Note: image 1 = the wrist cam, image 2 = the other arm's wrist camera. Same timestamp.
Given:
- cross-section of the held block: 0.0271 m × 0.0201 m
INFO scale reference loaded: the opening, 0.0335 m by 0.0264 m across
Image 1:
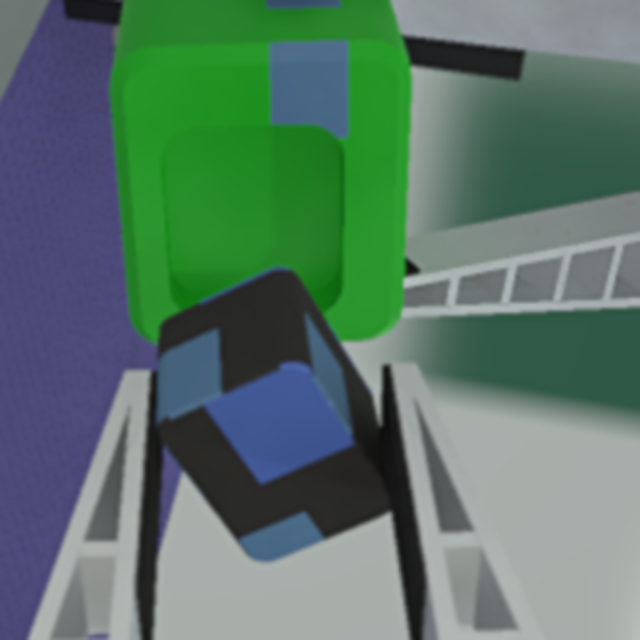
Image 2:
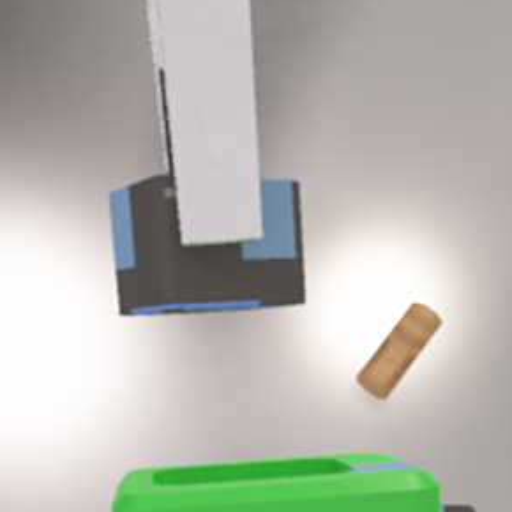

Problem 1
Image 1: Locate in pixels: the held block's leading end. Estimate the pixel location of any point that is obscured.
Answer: [268, 364]
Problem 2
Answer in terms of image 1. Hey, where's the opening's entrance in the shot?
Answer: [254, 226]
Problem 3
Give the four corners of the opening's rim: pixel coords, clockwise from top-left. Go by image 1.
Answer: [158, 128], [345, 122], [342, 316], [171, 321]
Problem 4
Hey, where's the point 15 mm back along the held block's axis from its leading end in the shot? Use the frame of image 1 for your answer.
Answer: [275, 440]
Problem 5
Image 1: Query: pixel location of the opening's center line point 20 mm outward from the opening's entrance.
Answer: [257, 303]
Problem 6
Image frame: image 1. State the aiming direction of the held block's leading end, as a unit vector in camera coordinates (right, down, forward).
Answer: [-0.03, -0.52, 0.85]
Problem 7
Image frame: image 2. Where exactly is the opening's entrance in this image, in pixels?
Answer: [250, 470]
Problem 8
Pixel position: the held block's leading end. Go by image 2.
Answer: [212, 310]
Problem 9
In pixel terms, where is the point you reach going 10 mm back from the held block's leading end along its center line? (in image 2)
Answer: [208, 250]
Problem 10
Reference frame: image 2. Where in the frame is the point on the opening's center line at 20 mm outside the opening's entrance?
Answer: [243, 354]
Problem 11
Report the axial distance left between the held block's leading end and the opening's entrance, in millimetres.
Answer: 27
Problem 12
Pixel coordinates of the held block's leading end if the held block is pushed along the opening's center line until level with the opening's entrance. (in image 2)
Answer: [223, 473]
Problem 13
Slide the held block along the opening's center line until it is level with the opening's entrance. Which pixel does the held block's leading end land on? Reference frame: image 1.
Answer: [262, 253]
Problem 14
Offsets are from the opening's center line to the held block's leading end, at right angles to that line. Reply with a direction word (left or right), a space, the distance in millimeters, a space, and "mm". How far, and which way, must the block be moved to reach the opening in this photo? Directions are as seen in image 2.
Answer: right 5 mm
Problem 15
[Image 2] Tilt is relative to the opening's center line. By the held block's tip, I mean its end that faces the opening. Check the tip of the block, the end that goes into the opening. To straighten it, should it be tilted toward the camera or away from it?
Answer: Toward the camera
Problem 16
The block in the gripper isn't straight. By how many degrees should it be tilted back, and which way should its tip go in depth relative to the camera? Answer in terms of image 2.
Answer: 1.9°, tip toward the camera
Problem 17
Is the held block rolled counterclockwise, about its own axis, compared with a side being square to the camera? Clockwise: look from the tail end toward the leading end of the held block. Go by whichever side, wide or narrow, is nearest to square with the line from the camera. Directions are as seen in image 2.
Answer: yes
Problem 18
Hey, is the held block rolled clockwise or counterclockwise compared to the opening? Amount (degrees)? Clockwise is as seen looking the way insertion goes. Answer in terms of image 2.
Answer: 26.7 degrees counterclockwise
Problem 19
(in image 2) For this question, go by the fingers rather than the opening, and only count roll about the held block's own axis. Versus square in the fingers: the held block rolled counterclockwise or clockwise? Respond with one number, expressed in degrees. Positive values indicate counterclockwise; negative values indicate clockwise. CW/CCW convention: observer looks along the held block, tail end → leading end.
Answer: 26.7
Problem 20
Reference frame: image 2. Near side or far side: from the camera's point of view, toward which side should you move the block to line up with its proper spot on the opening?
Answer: Far side
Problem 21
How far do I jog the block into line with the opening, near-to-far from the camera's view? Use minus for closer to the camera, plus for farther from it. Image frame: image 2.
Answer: +2 mm
